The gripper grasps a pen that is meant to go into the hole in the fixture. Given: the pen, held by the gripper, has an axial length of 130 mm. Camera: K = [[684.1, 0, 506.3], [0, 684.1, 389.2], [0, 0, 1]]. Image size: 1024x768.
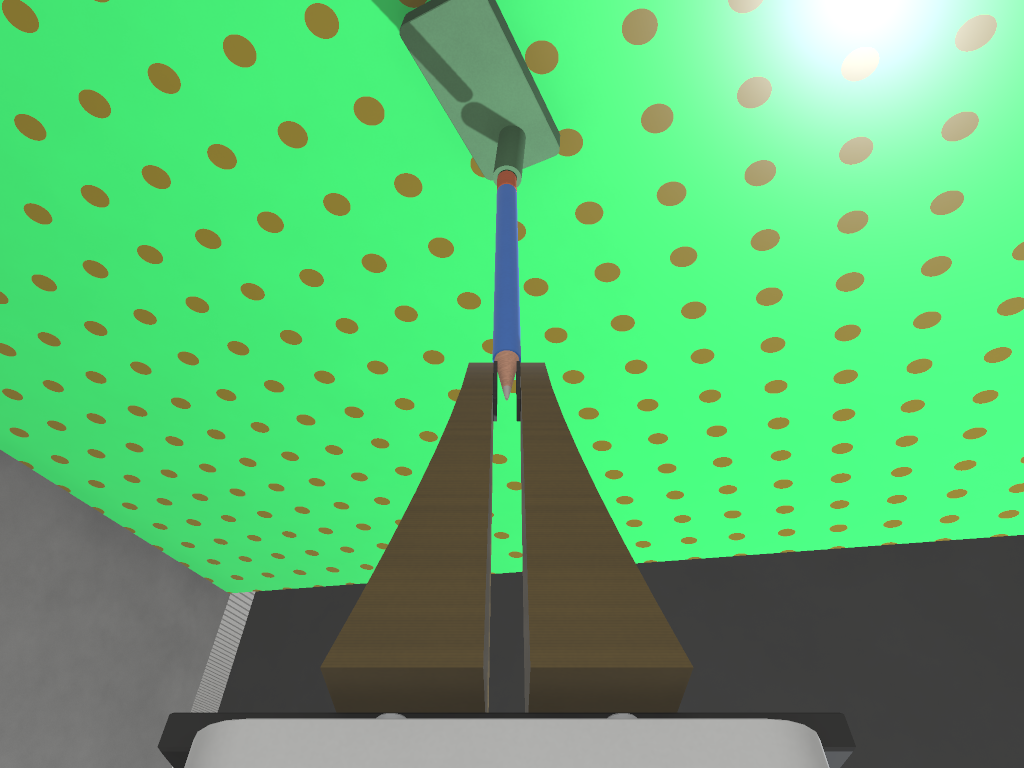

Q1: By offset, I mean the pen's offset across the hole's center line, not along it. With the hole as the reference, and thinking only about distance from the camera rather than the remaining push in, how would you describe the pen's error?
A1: Closer to the camera than the target

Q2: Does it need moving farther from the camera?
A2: Yes.

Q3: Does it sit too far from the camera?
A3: No.

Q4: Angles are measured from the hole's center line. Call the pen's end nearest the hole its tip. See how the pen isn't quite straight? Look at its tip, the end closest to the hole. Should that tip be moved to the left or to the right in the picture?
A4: Right

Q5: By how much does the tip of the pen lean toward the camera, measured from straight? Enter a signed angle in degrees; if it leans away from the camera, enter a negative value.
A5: -11.0°
